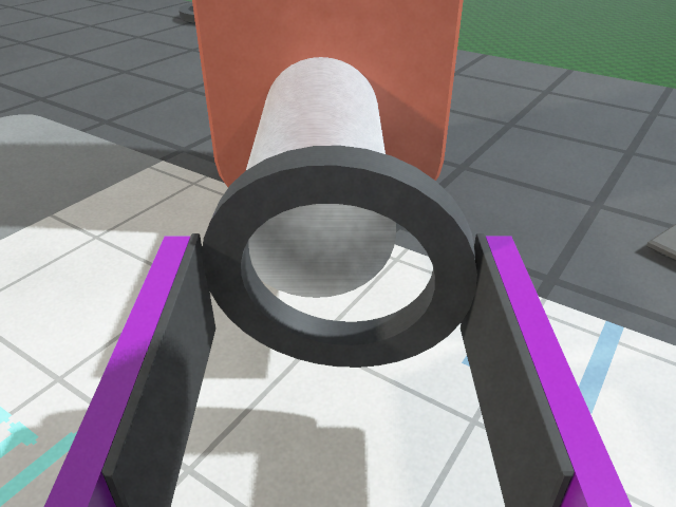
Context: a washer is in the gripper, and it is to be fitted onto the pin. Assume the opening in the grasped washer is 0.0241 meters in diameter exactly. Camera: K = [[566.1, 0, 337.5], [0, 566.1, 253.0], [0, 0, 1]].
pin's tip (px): (314, 235)
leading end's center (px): (340, 258)
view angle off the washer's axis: 42°
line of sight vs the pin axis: 34°
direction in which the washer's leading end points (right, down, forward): [0.11, -0.66, 0.75]
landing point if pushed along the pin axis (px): (340, 224)
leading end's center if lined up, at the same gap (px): (312, 269)

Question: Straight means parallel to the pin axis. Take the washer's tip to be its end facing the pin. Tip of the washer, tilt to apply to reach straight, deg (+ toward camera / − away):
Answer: -6°

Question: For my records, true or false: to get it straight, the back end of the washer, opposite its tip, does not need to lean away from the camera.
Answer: True

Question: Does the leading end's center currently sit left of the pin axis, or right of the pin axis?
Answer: right

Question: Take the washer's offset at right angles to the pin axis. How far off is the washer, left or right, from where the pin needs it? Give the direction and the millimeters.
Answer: 4 mm right

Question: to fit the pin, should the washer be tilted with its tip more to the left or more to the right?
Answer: left

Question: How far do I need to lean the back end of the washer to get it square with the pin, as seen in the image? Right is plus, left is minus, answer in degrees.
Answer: 6°

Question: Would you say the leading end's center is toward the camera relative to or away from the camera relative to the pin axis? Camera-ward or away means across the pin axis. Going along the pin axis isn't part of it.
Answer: toward

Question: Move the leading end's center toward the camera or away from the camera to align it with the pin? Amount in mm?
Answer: away, 2 mm
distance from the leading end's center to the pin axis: 4 mm
